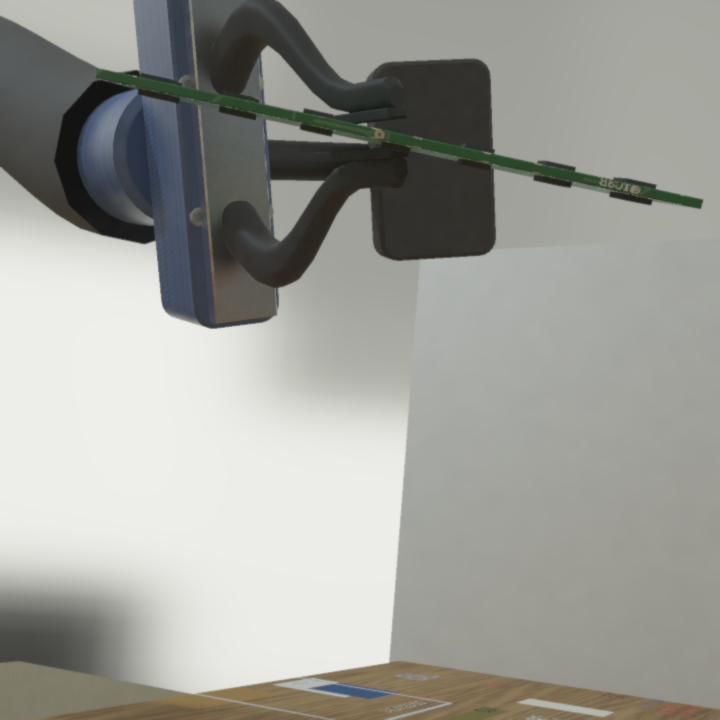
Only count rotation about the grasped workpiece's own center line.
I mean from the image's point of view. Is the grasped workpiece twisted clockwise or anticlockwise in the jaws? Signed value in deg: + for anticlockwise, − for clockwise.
-15
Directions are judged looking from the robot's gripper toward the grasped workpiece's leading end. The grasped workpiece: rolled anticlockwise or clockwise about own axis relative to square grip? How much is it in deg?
15° anticlockwise
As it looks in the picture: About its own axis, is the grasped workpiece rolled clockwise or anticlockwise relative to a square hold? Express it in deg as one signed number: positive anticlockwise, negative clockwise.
-15
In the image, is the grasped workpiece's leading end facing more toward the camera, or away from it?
Toward
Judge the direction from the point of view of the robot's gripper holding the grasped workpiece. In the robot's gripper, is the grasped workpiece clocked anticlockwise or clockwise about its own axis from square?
Anticlockwise
